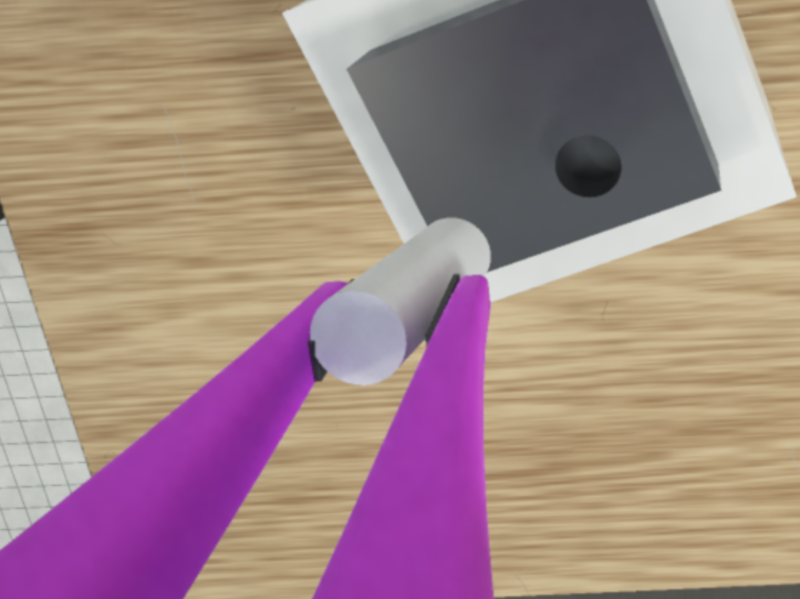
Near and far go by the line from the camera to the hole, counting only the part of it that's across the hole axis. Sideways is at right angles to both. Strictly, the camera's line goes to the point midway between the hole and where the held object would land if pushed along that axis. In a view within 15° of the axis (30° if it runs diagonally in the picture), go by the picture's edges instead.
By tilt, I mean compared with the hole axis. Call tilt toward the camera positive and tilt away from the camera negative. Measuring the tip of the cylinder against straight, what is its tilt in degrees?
-8°
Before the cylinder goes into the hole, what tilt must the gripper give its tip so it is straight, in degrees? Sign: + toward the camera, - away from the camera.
+8°
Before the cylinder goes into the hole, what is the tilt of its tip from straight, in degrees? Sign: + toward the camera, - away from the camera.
-8°
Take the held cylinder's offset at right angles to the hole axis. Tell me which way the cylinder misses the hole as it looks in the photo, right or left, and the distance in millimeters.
Left, 16.8 millimeters
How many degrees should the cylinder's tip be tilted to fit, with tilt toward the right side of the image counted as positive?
-8°
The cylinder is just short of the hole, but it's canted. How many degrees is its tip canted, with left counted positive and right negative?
-8°
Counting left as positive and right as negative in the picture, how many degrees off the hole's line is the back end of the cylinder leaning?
8°
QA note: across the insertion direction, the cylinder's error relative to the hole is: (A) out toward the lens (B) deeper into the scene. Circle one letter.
B
